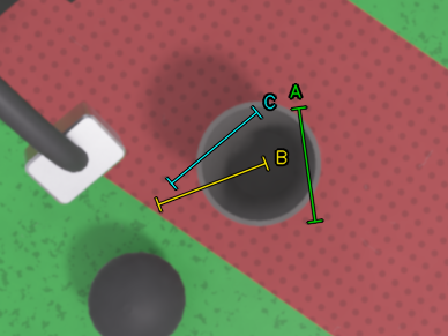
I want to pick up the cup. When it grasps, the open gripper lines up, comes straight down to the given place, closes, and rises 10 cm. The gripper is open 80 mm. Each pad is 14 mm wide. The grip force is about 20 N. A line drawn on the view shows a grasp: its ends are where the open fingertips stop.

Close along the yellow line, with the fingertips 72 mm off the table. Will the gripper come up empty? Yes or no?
No
